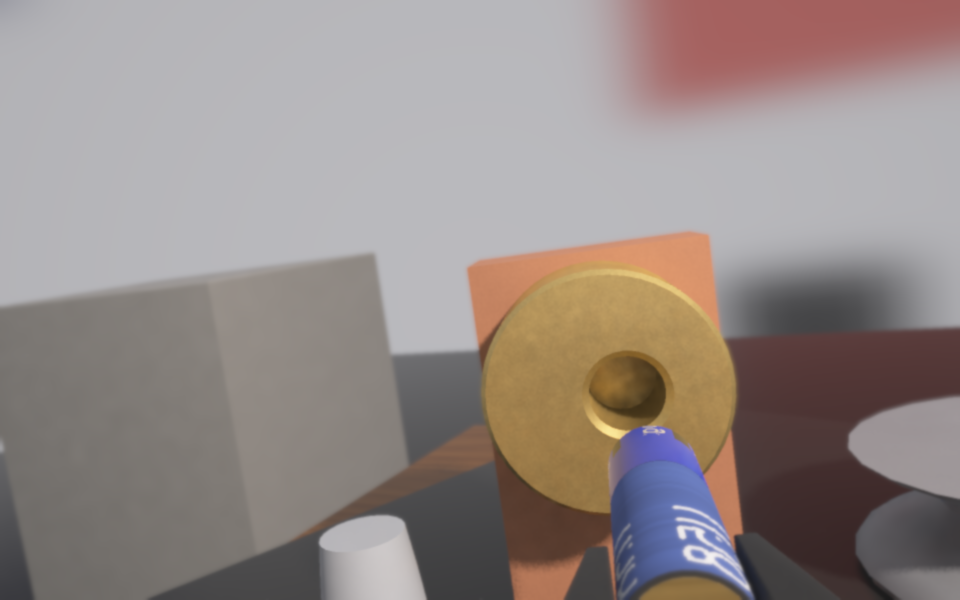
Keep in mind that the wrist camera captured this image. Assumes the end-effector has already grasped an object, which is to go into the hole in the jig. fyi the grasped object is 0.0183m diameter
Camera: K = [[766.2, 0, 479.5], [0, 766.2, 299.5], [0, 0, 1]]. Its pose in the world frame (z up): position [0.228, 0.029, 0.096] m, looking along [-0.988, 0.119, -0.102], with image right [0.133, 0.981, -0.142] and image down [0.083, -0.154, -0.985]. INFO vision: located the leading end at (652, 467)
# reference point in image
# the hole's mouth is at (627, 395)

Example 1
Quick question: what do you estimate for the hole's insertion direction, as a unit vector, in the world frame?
[-0.97, 0.24, 0.00]
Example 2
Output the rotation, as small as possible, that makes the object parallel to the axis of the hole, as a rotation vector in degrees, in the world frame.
[0, 0, 2]
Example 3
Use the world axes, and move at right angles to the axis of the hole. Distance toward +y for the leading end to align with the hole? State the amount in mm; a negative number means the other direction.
-1.5
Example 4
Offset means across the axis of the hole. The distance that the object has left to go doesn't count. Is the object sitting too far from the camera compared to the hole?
Yes
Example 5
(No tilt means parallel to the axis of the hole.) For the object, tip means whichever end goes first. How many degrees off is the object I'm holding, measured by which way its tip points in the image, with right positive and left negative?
2.0°
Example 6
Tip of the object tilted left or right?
Right
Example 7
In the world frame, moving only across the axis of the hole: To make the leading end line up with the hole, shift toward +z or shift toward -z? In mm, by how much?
8.0 mm +z
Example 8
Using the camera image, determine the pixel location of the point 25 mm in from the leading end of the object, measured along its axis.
(663, 514)
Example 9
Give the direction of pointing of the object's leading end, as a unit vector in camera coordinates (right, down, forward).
[0.14, -0.12, 0.98]
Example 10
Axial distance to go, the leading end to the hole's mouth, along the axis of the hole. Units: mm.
Hard to tell from nearly end-on: probably 14 to 34 mm. A look from the side would settle it.
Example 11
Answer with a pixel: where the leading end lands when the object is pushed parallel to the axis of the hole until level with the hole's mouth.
(638, 425)
